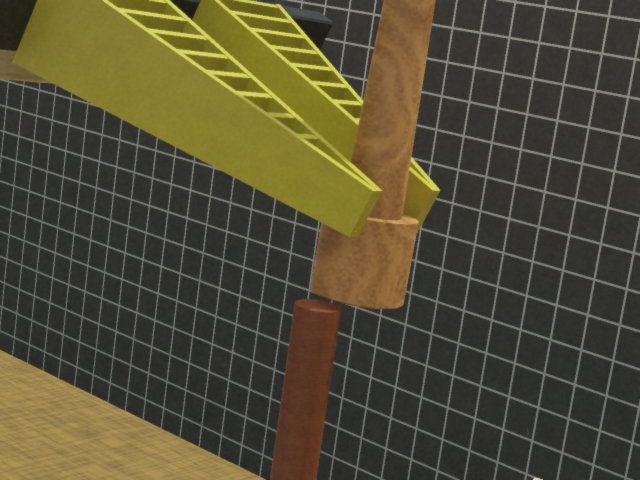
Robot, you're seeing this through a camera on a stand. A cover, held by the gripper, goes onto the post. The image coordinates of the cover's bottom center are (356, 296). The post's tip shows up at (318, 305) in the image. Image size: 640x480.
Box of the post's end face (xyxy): [294, 299, 341, 312]
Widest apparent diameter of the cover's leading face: 94 px
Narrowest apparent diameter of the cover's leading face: 19 px
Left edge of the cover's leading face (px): (309, 288)
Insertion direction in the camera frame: [-0.14, 0.97, 0.19]
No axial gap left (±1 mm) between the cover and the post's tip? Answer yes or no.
Yes
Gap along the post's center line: 0.6 mm
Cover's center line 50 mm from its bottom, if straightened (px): (396, 30)
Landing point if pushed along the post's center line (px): (356, 299)
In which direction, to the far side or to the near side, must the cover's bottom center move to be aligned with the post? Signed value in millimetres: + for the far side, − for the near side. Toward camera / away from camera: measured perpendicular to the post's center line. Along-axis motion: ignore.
-8.7
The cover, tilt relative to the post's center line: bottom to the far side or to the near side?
Near side
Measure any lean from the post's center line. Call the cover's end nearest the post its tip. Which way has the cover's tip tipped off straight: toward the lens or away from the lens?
Toward the lens, by 2°.
